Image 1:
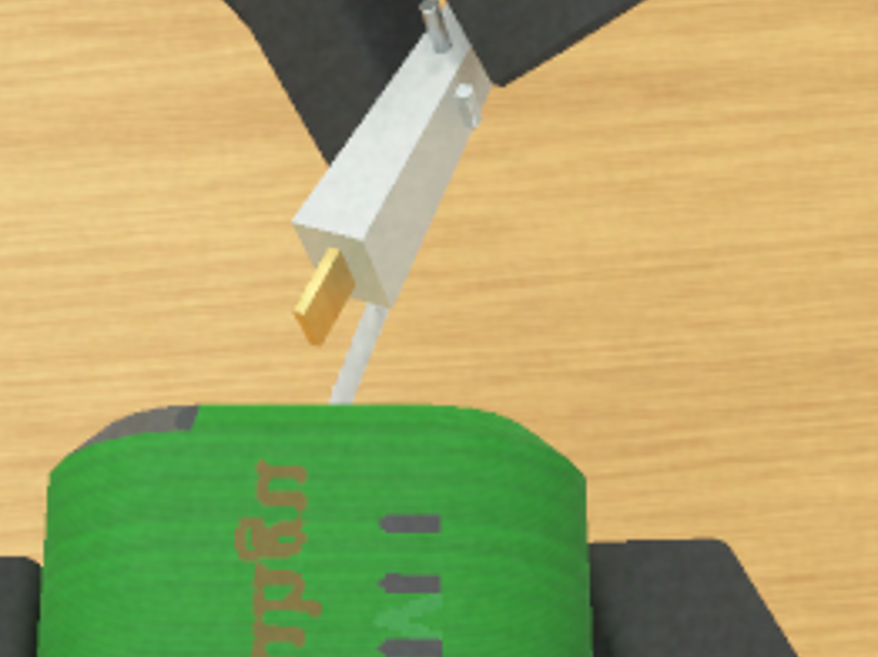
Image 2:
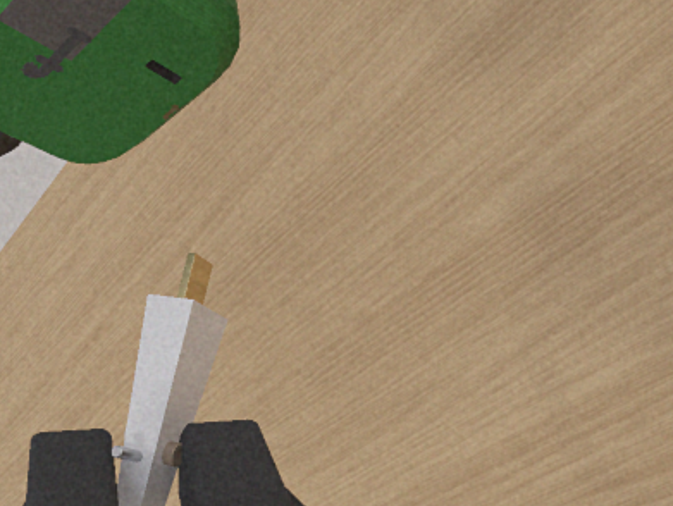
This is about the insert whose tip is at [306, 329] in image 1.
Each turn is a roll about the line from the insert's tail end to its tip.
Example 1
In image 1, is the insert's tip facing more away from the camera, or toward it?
toward
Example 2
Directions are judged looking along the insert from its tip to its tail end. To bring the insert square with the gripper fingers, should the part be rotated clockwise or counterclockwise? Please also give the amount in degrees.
35 degrees counterclockwise
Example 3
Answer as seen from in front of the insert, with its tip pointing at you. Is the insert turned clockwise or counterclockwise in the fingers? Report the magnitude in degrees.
35 degrees clockwise
